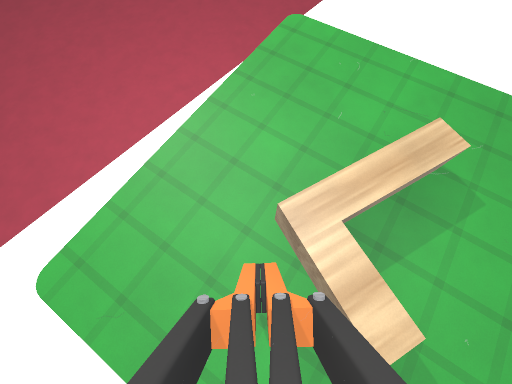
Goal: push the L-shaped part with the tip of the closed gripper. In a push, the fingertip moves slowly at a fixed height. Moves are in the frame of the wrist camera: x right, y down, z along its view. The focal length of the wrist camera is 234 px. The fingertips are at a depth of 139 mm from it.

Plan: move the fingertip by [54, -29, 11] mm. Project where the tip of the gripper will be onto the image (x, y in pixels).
[343, 223]

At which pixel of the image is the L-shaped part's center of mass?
[361, 215]

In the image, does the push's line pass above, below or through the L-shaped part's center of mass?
Through it

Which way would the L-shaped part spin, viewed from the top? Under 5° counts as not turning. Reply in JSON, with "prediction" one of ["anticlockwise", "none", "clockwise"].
{"prediction": "none"}

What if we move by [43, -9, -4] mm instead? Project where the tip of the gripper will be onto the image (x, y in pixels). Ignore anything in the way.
[334, 263]

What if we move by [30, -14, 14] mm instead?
[305, 246]

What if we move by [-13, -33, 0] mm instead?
[238, 219]

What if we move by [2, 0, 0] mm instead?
[263, 275]

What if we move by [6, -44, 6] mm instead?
[270, 200]
